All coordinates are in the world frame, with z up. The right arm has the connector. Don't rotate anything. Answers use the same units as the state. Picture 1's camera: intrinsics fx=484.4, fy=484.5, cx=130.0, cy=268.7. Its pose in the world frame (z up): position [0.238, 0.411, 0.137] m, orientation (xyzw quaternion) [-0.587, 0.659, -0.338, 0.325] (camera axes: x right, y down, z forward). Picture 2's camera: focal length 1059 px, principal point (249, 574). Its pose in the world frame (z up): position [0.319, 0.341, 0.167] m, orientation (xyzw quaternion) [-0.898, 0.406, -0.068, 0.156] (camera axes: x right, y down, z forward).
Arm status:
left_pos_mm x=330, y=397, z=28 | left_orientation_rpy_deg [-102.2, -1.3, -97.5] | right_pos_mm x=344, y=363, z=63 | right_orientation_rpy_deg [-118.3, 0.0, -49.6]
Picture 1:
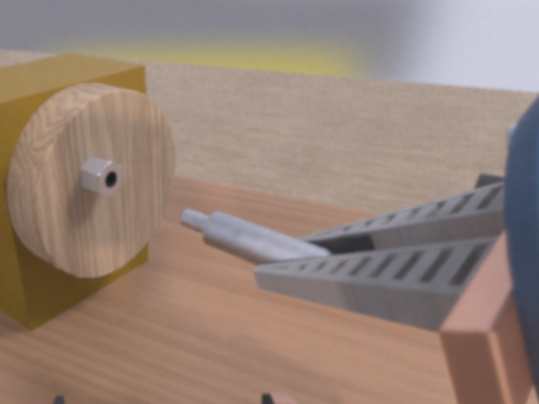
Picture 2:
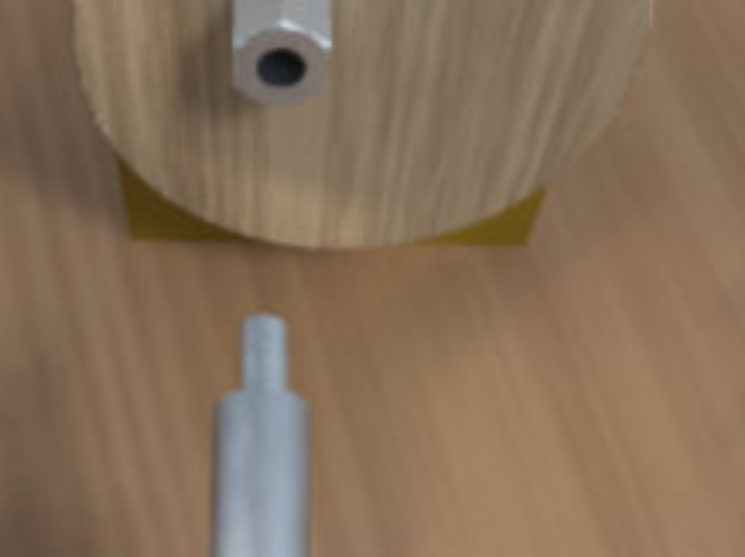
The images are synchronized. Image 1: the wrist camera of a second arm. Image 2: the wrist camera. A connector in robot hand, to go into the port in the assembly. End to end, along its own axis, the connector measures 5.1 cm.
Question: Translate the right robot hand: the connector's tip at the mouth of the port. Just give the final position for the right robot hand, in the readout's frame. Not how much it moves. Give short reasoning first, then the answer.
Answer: Now at x=344, y=363, z=63
Move by x=27, y=21, z=2
x: 344 + 27 = 371
y: 363 + 21 = 384
z: 63 + 2 = 65
So: x=371, y=384, z=65

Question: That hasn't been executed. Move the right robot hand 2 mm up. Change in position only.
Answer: x=0, y=0, z=2
